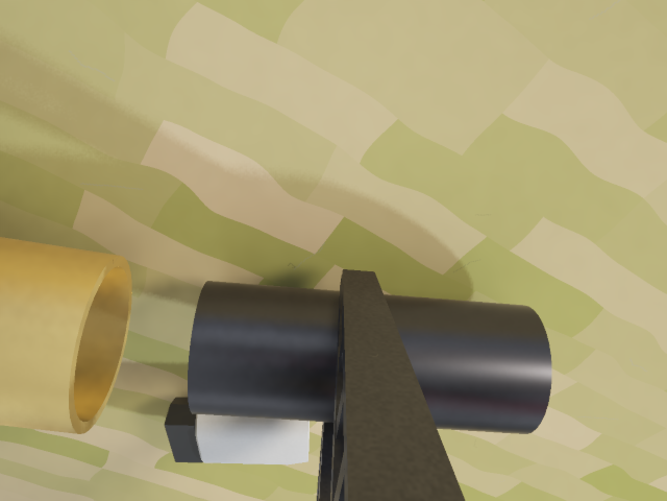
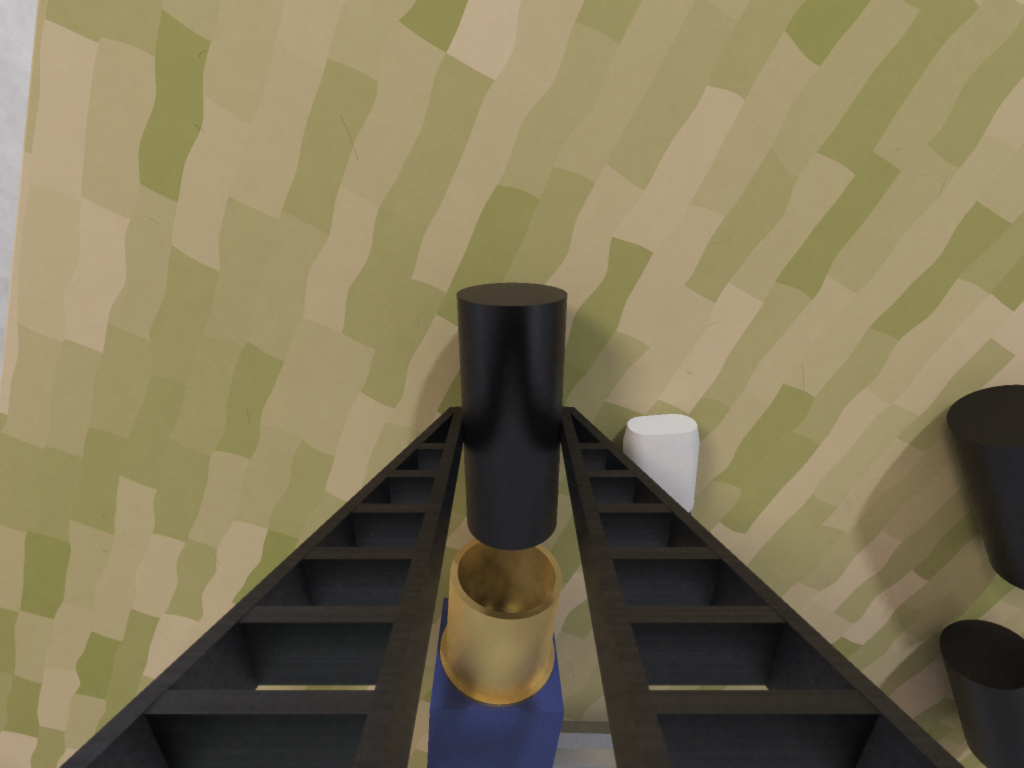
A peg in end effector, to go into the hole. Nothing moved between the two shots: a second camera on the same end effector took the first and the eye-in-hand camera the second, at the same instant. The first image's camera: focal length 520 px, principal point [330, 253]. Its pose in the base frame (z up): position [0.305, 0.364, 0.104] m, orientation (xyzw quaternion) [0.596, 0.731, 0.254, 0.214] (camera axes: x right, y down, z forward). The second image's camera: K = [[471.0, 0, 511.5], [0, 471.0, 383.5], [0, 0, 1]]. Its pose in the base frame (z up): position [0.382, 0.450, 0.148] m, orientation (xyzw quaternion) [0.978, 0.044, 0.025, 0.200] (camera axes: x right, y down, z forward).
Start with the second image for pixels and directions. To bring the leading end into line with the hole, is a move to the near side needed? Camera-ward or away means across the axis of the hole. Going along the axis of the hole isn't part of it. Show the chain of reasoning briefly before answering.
The second image: leading end at [512, 518], hole at [506, 571]
The first image: leading end at [202, 345], hole at [105, 342]
Let g be the gap along the axis, d the offset away from the second image's camera, and s the offset to the right in the second image
s ≈ -0.4 mm
In the second image it looks 15.6 mm out along the axis: 0.71 g + 0.7 d = 15.6
In the first image it looks 19.3 mm out along the axis: 0.97 g + 0.18 d + 0.18 s = 19.3
Solving: g = 19.5 mm, d = 2.5 mm
Answer: Yes
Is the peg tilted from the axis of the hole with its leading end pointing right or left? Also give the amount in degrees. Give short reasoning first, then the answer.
Leading end at [512, 518]
50 mm back along its center line: [512, 369]
If it were straight, that would be at [529, 370]
The difference has a component of 17.7 px left
At about 3.67 px/mm, that's 17.7 / 3.67 = 4.8 mm
Its back end leans asin(4.8 / 50) = 6° that way, so its leading end points right
Answer: Right, 6 degrees
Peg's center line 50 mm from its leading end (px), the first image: [429, 361]
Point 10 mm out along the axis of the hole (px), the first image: [154, 348]
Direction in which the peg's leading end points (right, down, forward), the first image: [-0.99, -0.08, -0.06]
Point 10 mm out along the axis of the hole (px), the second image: [509, 547]
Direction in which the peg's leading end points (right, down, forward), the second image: [0.00, 0.92, 0.39]
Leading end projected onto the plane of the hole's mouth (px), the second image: [506, 566]
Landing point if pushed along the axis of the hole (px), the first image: [108, 333]
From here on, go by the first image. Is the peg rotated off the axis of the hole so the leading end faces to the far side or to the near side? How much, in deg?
Far side, 4 degrees
